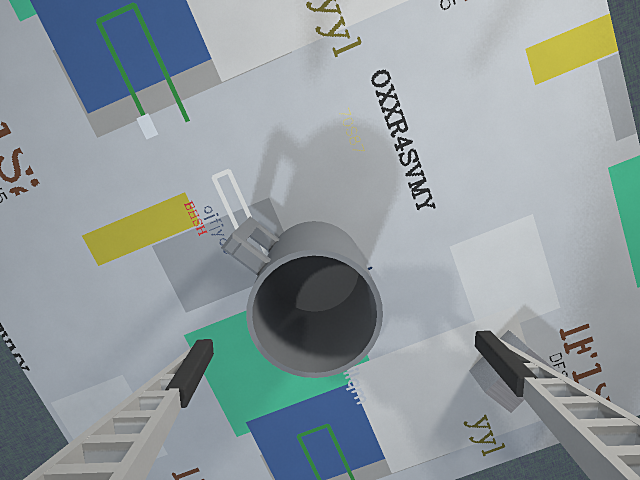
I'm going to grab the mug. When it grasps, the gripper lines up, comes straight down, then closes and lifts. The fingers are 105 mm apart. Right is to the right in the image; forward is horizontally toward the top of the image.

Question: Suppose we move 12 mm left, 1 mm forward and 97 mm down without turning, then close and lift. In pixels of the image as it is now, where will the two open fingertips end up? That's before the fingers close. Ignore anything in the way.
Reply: (232, 273) and (395, 268)

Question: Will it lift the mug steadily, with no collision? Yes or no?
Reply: Yes
